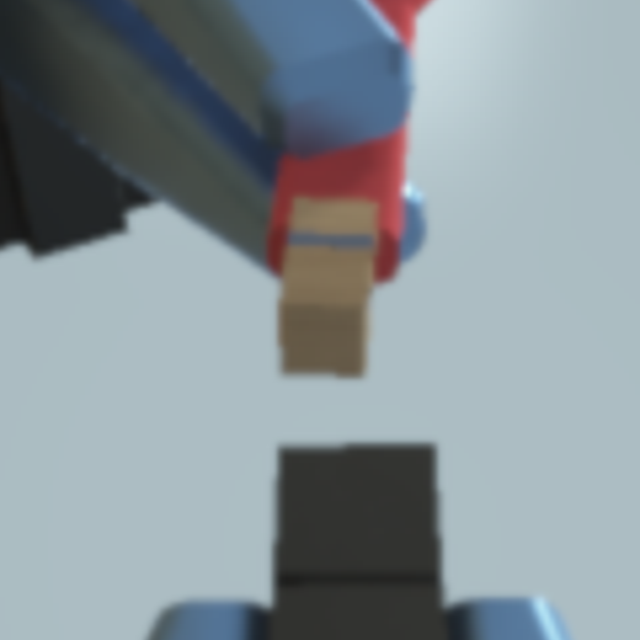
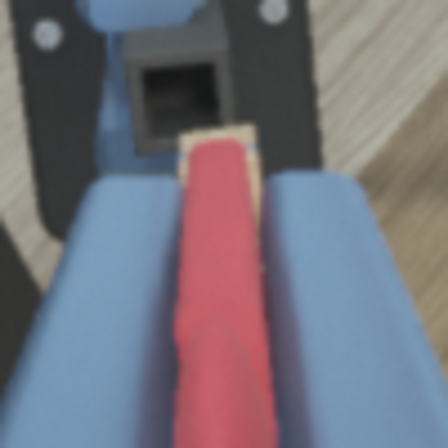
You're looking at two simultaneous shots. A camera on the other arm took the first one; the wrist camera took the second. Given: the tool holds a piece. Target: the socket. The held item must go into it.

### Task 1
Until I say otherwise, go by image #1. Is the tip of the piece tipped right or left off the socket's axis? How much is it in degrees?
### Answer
3.3° left
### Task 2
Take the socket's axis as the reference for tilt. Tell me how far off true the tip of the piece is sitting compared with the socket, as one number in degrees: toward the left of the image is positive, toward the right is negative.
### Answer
3.3°
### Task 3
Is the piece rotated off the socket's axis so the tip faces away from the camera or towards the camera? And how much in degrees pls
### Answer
1.8° towards
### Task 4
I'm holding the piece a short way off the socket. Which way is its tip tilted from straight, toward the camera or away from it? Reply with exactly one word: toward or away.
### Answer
toward
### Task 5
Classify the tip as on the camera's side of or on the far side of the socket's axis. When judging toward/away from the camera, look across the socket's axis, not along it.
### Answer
camera's side
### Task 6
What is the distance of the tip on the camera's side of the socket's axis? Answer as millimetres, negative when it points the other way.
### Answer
3
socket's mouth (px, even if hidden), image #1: (357, 501)
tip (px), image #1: (322, 341)
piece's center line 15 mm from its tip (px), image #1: (334, 242)
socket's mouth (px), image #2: (181, 102)
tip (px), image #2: (222, 163)
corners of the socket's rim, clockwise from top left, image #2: (140, 70), (214, 62), (222, 133), (148, 141)
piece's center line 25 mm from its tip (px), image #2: (223, 235)
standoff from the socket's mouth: 15 mm
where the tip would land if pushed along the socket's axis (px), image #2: (216, 121)
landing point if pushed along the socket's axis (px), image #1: (320, 464)
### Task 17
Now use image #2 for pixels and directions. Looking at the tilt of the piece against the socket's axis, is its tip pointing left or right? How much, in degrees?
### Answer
2.2° right
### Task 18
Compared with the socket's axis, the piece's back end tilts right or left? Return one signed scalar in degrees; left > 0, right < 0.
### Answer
2.2
